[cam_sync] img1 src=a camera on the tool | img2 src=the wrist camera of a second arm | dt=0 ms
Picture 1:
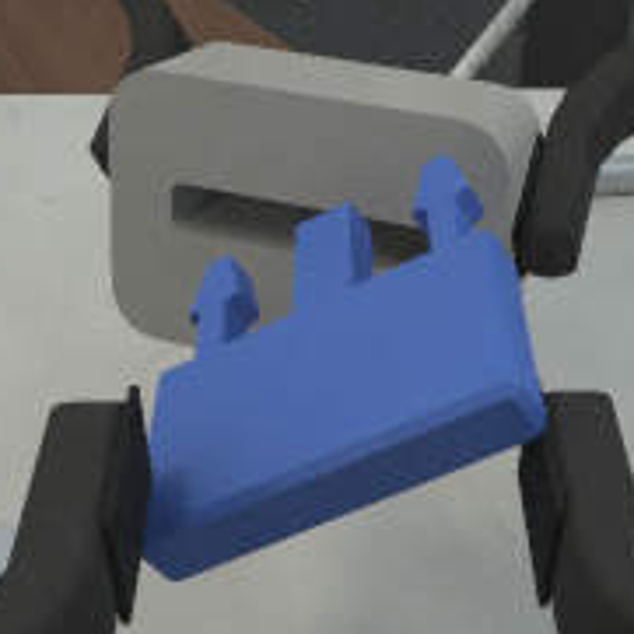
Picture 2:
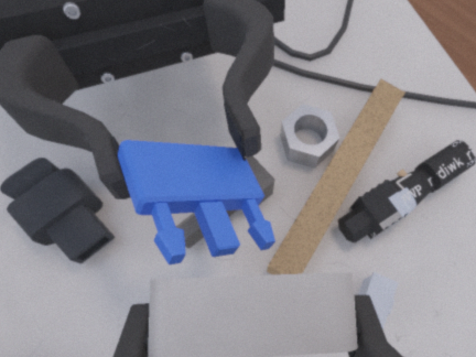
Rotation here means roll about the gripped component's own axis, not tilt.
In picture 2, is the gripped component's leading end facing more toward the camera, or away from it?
Toward

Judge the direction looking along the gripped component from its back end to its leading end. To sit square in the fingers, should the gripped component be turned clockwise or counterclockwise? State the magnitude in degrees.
30° clockwise
